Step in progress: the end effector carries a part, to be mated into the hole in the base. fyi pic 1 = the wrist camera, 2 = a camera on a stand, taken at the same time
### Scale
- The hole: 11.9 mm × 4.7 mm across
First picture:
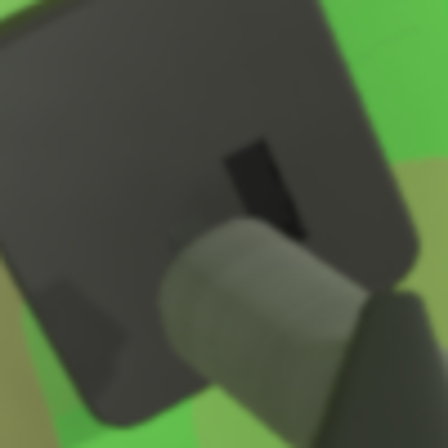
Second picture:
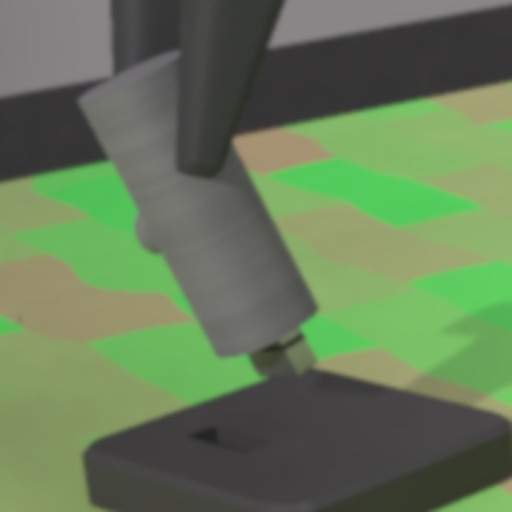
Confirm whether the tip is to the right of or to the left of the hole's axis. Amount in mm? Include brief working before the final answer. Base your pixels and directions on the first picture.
Tip at (190, 266), hole at (266, 198)
Gap along the axis ≈ 6.1 mm
Pushed straight in, it lands at (175, 244)
Its miss has a component of 92.3 px to the left
Scale that way ≈ 9.98 px/mm
Offset = 92.3 / 9.98 = 9.2 mm
=> left, 9.2 mm
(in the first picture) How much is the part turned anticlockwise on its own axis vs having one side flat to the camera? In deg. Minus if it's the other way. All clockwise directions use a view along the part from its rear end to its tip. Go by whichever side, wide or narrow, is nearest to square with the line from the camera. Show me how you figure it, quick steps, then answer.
Across its tip, its midline runs from (176, 274) to (204, 258)
Square to the camera, that would run from (180, 279) to (200, 253)
So it's rolled about 29° clockwise
=> -29
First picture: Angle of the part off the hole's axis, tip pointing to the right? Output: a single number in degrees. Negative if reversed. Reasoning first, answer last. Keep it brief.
Tip at (190, 266)
20 mm back along its center line: (318, 363)
If it were straight, that would be at (249, 349)
The difference has a component of 74.0 px to the right
At about 11.63 px/mm, that's 74.0 / 11.63 = 6.4 mm
Its rear end leans asin(6.4 / 20) = 19° that way, so its tip points to the left
=> -19
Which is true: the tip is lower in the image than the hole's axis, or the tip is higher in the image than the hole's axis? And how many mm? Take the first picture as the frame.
lower, 3.7 mm
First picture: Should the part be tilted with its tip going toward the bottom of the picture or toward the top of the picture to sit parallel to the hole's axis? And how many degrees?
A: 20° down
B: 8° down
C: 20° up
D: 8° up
B
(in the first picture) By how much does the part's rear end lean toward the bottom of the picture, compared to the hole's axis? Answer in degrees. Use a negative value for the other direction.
+8
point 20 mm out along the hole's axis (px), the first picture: (332, 268)
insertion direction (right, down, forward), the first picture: [-0.31, -0.37, 0.88]
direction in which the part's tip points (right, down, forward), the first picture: [-0.60, -0.43, 0.68]
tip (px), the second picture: (288, 370)
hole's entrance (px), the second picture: (230, 439)
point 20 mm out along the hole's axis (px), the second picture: (209, 284)
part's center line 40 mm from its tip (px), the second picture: (137, 85)
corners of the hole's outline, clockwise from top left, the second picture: (185, 436), (215, 425), (276, 441), (245, 453)
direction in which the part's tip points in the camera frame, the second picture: [0.40, 0.86, 0.31]
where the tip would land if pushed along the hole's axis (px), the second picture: (294, 416)
